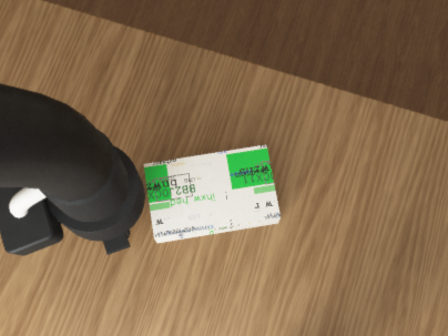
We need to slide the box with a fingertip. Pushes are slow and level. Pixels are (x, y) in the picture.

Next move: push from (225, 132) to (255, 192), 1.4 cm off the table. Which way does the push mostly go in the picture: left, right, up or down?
down

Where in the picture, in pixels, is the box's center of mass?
(211, 194)

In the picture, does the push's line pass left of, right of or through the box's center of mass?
Right of it

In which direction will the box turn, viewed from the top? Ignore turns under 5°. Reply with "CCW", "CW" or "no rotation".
CW
